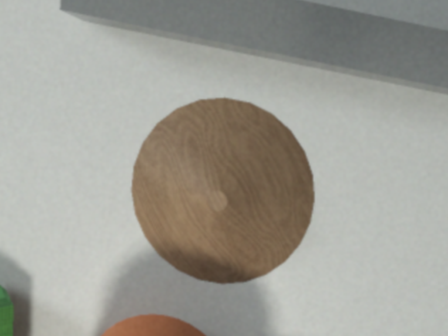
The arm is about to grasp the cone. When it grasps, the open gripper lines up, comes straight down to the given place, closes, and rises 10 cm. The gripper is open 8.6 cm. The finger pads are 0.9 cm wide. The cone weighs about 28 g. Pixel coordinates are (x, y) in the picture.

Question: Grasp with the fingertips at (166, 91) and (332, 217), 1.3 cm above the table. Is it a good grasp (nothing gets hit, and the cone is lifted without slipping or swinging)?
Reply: No.
